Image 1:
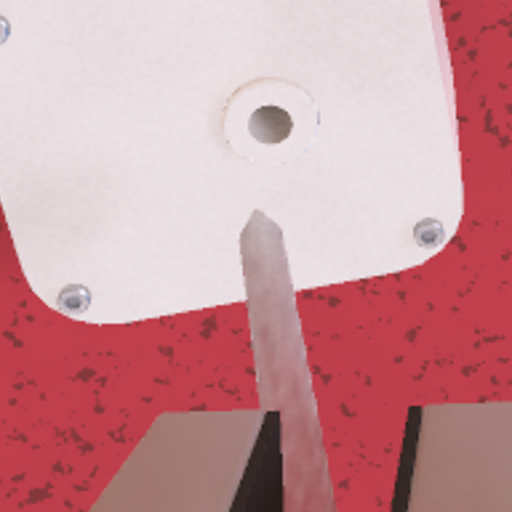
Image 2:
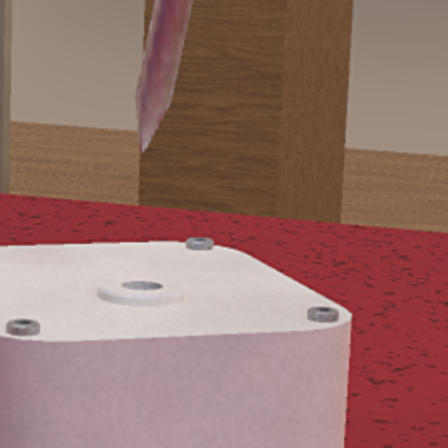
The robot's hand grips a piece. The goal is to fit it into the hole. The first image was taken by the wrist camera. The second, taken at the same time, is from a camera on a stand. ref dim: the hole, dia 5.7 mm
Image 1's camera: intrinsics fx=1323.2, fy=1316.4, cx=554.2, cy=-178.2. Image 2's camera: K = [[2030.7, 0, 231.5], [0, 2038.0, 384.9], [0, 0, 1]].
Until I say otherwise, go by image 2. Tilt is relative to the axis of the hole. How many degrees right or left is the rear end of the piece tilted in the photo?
10° right.
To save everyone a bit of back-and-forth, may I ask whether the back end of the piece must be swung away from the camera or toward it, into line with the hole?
Away
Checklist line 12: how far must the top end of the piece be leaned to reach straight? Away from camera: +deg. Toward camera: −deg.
8°
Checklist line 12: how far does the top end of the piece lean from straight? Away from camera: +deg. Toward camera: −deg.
-8°
